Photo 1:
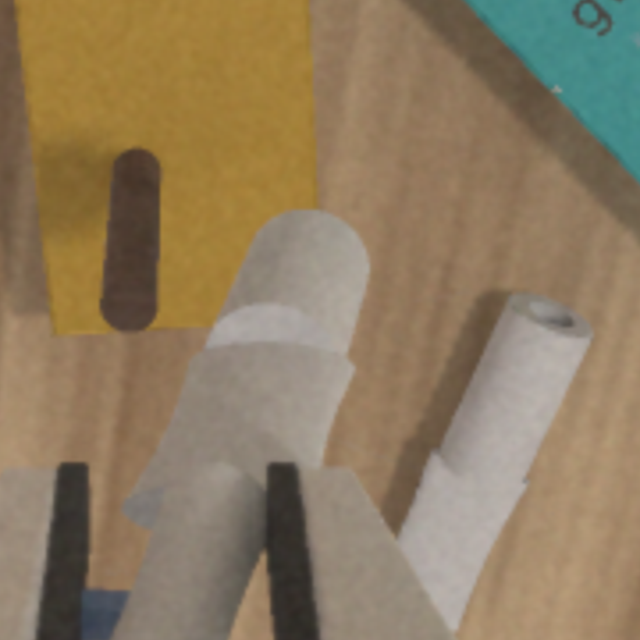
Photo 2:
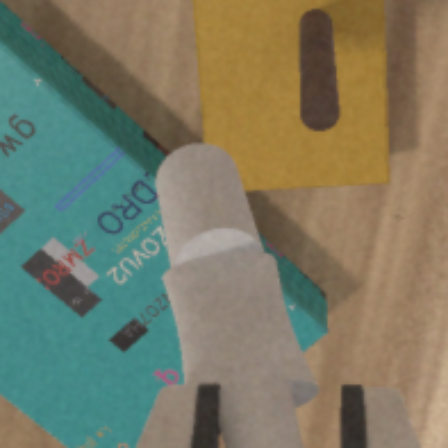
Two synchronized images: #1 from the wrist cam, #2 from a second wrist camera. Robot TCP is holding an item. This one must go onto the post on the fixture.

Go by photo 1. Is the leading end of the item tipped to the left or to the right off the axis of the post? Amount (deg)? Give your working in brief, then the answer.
Leading end at [308, 265]
50 mm back along its center line: [205, 545]
If it were straight, that would be at [357, 571]
The difference has a component of 150.9 px to the left
At about 15.3 px/mm, that's 150.9 / 15.3 = 9.9 mm
Its back end leans asin(9.9 / 50) = 11° that way, so its leading end points to the right
=> right, 11°

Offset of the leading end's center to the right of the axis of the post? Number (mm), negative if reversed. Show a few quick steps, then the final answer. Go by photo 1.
Leading end at [308, 265], post at [128, 306]
Gap along the axis ≈ 6.4 mm
Pushed straight on, it lands at [304, 237]
Its miss has a component of 178.2 px to the right
Scale that way ≈ 10.66 px/mm
Offset = 178.2 / 10.66 = 16.7 mm
=> 16.7

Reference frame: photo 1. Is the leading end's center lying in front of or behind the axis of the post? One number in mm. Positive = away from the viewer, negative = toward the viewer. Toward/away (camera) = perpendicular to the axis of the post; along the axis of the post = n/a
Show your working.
Photo 1: leading end at [308, 265], post at [128, 306]
Photo 2: leading end at [197, 179], post at [319, 113]
Let g be the gap along the axis, d the offset away from photo 1's camera, and s the offset to the right in photo 1
s ≈ 16.7 mm
In photo 1 it looks -4.6 mm out along the axis: 0.42 g + 0.9 d - 0.1 s = -4.6
In photo 2 it looks 8.0 mm out along the axis: 0.41 g - 0.91 d - 0.02 s = 8.0
Solving: g = 6.4 mm, d = -6.3 mm
=> -6.3

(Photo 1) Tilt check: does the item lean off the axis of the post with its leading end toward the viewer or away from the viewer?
away

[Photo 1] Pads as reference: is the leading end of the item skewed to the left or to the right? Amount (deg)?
right, 11°
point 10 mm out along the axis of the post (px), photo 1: [126, 353]
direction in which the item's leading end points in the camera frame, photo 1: [0.20, -0.39, 0.90]
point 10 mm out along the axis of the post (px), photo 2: [321, 144]
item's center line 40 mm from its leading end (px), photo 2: [244, 365]
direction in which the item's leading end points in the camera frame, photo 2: [-0.22, -0.33, 0.92]
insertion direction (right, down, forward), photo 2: [-0.02, -0.31, 0.95]
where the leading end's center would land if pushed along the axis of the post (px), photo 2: [200, 157]
